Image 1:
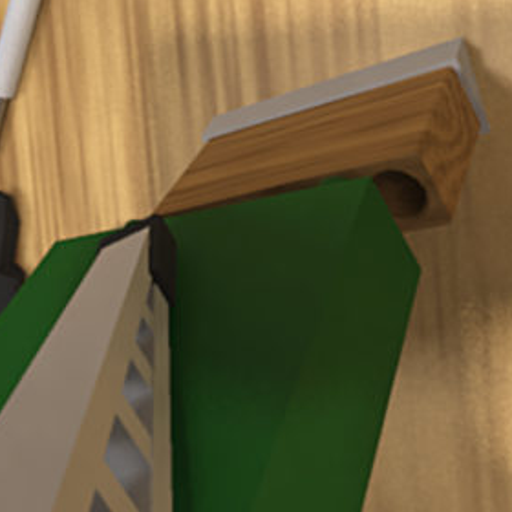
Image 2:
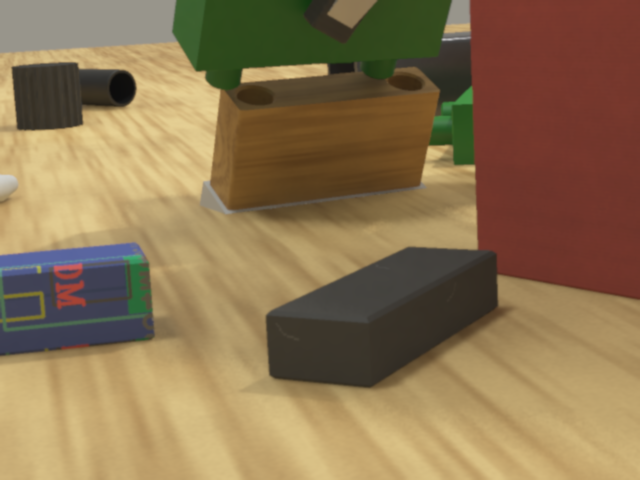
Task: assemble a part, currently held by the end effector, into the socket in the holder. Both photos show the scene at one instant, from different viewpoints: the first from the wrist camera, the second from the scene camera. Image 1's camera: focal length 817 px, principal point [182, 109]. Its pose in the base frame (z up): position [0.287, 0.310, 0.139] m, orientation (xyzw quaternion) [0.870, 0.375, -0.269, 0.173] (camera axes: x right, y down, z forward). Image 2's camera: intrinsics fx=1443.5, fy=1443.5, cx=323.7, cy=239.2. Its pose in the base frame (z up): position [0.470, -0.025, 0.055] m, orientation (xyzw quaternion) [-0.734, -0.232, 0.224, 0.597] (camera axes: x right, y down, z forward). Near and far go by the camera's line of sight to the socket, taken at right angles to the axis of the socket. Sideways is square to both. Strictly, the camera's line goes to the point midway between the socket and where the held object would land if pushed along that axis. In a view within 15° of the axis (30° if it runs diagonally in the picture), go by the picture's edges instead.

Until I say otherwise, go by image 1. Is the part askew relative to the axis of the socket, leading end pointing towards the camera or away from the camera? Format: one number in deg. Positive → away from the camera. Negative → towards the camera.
-2

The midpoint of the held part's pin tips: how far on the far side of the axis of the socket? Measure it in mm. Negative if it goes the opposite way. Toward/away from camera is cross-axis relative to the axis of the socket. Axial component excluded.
3.3

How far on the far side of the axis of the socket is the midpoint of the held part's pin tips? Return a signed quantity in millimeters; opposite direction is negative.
3.3

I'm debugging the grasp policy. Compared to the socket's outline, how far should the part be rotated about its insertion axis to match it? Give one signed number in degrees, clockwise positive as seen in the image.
-2°

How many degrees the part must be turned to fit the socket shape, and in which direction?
2° counterclockwise

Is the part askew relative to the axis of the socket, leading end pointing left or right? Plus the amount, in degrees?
4 degrees left

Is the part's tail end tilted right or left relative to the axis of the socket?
right

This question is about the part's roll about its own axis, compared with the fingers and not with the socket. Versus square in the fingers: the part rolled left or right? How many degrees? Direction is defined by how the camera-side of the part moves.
0 degrees

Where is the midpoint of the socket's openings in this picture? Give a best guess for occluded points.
[283, 220]

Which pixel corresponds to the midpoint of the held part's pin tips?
[236, 217]

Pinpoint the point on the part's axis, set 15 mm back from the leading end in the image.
[201, 283]

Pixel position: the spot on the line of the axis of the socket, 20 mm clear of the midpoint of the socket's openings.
[236, 305]

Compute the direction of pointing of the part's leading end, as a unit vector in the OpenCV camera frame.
[0.39, -0.56, 0.73]

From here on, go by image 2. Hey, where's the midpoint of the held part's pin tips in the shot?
[301, 76]

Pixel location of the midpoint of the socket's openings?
[332, 88]

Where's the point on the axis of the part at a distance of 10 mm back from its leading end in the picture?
[308, 39]

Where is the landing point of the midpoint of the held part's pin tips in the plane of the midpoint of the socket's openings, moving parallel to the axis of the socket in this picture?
[300, 83]

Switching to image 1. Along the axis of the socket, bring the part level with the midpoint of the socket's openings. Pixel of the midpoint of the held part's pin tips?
[240, 210]

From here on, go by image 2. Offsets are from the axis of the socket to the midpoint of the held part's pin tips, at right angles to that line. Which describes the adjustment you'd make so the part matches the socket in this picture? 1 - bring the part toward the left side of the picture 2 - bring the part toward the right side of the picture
2

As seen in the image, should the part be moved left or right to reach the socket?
Right
